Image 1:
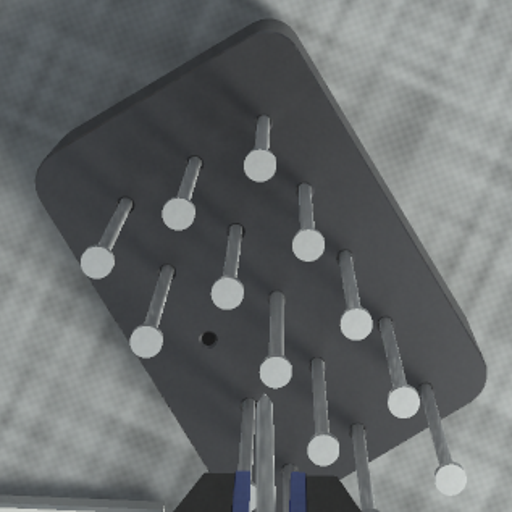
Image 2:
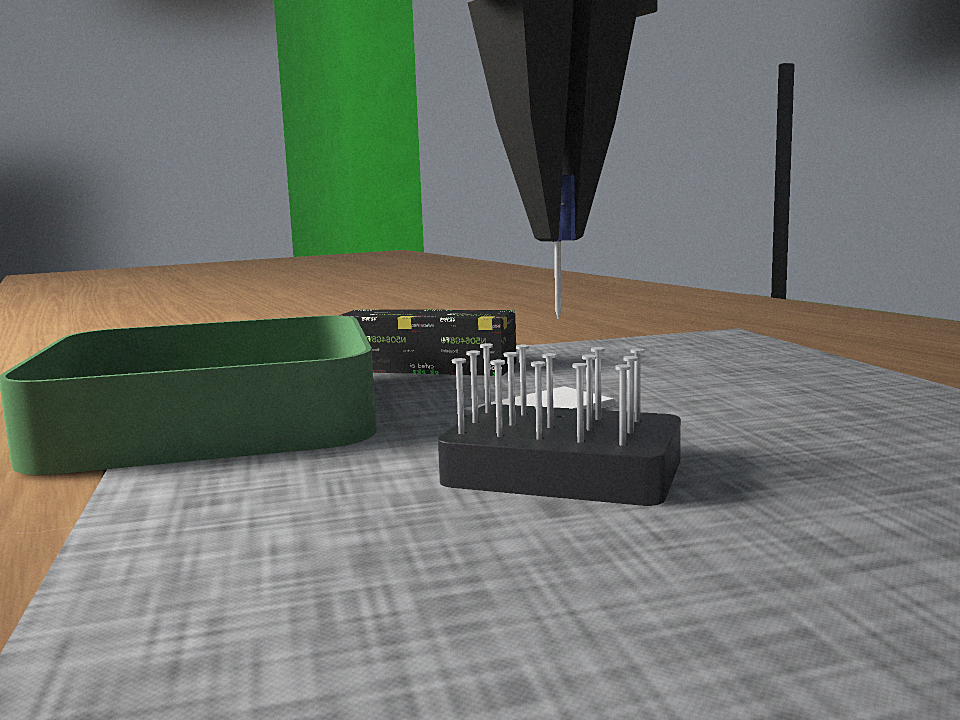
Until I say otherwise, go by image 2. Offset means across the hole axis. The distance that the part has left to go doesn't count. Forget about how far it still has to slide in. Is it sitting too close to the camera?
Yes
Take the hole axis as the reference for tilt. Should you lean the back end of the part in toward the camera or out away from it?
away
